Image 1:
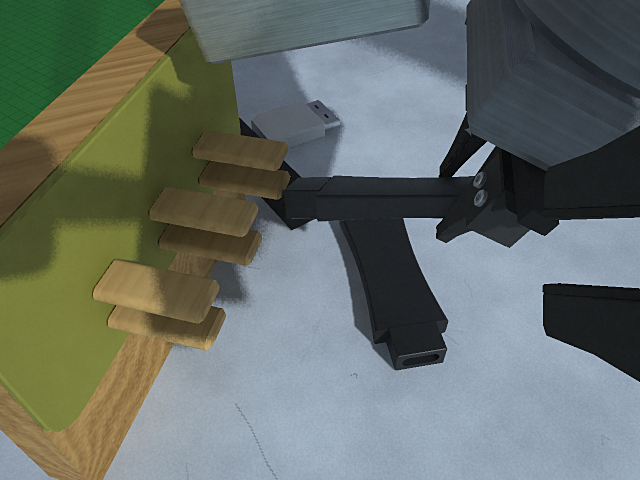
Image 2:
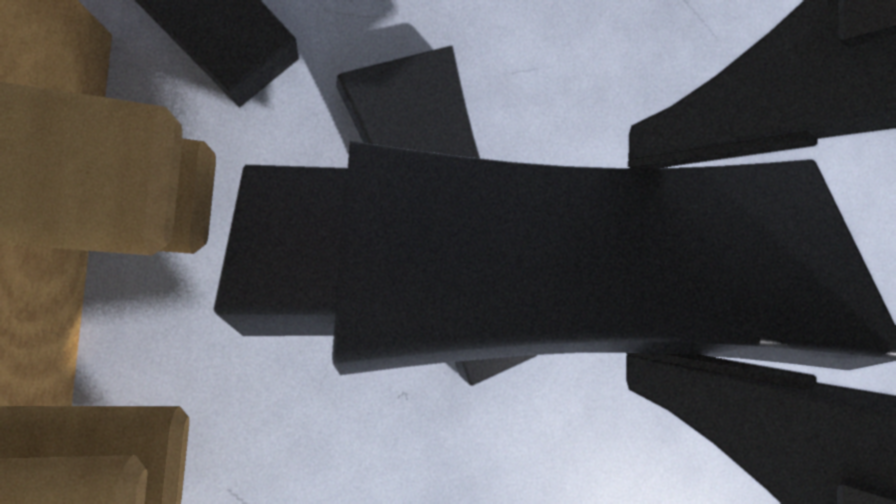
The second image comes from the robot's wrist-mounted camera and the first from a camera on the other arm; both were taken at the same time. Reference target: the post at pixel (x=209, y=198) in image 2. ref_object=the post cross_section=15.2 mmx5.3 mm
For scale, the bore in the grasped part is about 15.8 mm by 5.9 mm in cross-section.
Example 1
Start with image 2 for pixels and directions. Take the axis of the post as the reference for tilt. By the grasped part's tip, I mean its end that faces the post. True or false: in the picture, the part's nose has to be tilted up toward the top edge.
True
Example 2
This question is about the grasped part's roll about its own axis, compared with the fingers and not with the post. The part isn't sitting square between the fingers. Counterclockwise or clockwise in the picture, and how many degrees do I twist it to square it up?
Counterclockwise, 25°
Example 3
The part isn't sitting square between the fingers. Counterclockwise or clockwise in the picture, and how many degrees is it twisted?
Clockwise, 25°
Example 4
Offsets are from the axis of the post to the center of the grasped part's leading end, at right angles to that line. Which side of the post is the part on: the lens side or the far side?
the lens side
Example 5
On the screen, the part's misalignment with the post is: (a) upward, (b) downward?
(b) downward
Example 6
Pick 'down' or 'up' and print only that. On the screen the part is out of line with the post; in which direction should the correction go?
up
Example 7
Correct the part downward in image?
No
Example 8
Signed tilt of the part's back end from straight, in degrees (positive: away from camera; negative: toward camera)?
-9°
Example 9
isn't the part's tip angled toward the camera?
no
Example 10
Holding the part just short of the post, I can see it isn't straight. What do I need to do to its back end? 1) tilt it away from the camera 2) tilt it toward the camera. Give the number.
1
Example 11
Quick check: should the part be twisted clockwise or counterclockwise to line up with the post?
counterclockwise
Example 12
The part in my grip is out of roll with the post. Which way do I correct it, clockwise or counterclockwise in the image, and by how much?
Counterclockwise, by 25°.
